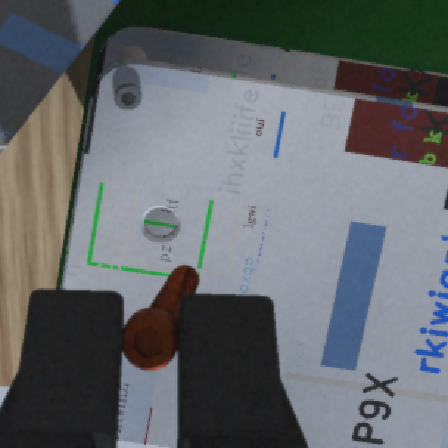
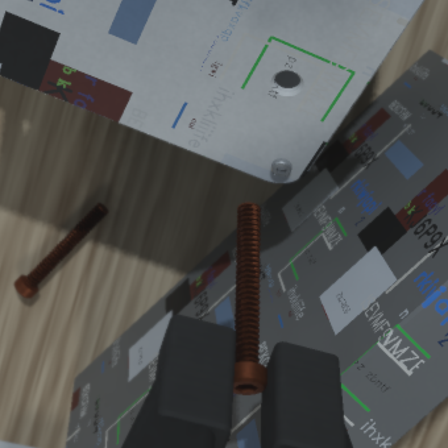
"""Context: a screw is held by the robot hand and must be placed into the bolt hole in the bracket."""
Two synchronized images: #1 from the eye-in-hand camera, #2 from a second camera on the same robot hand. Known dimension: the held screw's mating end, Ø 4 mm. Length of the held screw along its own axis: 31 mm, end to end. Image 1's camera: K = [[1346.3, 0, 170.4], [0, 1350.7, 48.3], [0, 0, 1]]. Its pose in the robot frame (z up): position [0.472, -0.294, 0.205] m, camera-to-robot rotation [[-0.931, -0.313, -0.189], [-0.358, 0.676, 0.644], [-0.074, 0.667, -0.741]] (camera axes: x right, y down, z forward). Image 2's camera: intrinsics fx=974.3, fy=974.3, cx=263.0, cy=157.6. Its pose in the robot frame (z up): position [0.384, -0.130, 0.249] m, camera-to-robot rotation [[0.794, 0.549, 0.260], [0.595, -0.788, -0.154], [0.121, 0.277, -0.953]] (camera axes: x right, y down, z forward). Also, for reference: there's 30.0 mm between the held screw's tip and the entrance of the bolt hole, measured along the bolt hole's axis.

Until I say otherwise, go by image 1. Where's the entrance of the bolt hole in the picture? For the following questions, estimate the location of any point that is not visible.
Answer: (160, 224)
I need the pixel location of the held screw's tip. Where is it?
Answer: (184, 279)
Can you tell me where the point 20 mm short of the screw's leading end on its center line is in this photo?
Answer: (163, 316)
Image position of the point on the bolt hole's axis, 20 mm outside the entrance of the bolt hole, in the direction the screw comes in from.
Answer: (159, 280)
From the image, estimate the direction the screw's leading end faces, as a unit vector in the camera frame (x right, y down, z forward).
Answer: [0.13, -0.04, 0.99]
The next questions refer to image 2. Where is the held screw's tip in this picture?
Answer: (249, 207)
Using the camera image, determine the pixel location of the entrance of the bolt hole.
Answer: (287, 83)
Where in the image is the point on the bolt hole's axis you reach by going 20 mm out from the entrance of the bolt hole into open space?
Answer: (280, 153)
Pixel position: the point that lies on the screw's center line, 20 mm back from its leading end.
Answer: (247, 317)
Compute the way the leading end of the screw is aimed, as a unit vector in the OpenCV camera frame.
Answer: [0.00, -0.82, 0.57]
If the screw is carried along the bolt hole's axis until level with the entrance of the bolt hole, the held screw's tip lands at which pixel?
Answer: (263, 97)
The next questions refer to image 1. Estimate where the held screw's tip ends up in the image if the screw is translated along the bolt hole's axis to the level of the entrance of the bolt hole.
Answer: (182, 195)
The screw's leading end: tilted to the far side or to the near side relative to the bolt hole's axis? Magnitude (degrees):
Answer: far side, 12 deg
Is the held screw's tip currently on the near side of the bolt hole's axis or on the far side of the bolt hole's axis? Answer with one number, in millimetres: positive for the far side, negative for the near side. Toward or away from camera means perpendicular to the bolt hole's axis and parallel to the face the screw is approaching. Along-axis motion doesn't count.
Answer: -4.7
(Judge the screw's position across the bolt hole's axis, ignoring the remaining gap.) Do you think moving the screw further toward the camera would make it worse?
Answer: Yes
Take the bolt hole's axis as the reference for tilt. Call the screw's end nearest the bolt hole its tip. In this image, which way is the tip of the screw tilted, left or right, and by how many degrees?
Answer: Right, 8 degrees
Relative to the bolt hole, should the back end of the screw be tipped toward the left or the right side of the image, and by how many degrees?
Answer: Toward the right side, 8 degrees
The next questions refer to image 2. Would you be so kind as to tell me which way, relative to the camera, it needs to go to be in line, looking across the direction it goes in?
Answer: Toward the camera
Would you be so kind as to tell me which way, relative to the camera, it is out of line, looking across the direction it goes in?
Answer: Away from the camera
